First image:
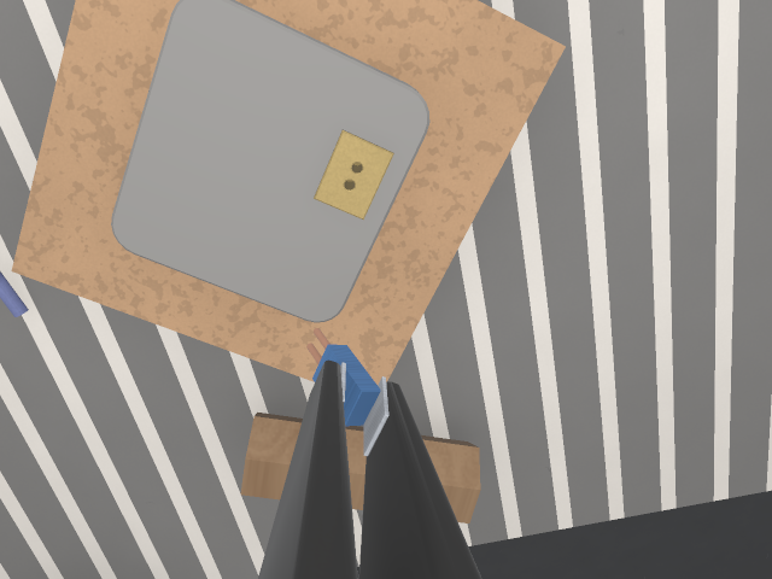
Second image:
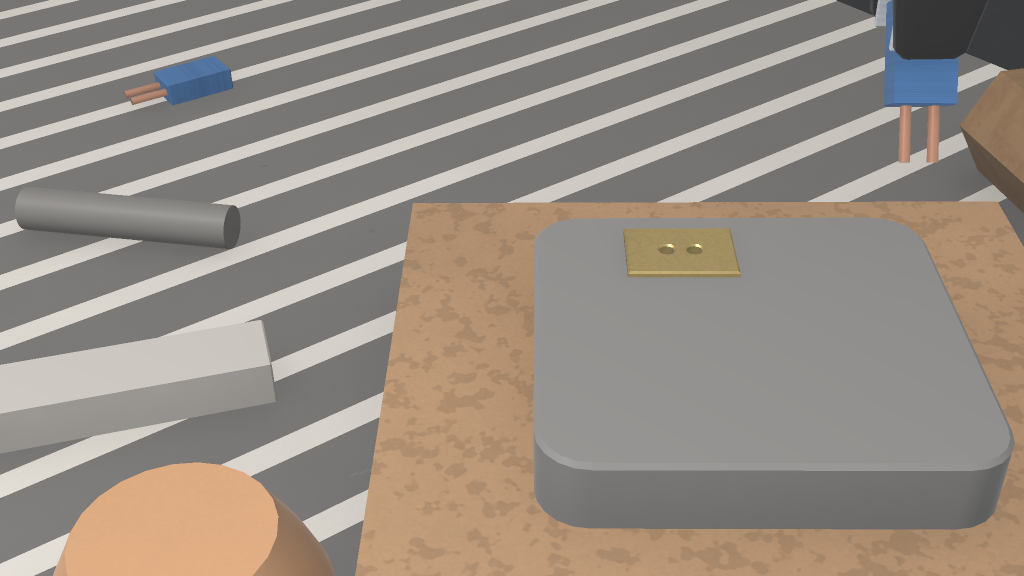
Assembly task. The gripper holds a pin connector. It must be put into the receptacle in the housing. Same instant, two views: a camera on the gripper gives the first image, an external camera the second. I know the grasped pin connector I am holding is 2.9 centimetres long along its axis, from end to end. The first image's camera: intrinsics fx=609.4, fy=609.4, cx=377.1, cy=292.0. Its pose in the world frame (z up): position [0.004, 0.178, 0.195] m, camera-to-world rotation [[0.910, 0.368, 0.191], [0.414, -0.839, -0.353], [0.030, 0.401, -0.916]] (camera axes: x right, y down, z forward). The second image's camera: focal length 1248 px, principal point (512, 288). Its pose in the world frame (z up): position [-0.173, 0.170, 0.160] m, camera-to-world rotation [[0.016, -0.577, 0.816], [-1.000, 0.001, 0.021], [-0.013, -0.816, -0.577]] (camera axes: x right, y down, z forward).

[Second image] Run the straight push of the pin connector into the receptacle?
No. Swing the pin connector's tail end 7 degrees right and 30 degrees toward the camera, pivoting on its leading end. Shift the pin connector 40 mm left and 16 mm toward the camera. Then guide it straight in.

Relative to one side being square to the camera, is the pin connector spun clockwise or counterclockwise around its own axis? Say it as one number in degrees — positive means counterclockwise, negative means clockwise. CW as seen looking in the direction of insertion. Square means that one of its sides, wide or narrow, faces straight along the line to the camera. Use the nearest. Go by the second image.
18
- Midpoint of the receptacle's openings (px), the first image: (353, 176)
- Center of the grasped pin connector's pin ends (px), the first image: (313, 338)
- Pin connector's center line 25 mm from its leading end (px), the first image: (355, 398)
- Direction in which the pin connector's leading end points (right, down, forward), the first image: [-0.49, -0.54, 0.69]
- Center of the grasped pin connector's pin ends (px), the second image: (918, 162)
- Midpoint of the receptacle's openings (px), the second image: (680, 249)
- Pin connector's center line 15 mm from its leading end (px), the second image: (920, 78)
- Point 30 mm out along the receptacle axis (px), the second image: (692, 100)
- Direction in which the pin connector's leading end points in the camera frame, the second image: [0.00, 1.00, 0.08]
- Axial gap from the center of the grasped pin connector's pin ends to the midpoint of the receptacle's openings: 14 mm
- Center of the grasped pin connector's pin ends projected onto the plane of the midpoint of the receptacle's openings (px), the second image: (904, 229)
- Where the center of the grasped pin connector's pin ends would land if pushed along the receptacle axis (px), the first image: (316, 315)

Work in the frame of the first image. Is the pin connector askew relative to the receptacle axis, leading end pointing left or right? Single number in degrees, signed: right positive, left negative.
-29

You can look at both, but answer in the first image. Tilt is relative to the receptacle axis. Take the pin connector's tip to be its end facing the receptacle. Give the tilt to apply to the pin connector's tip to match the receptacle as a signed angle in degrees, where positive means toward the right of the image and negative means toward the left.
+29°

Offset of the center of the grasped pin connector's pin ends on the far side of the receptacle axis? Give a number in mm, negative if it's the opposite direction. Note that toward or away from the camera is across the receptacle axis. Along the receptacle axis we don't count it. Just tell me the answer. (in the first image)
42

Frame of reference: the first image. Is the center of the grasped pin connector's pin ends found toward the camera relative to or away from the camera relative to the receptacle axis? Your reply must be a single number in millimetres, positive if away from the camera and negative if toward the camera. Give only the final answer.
42
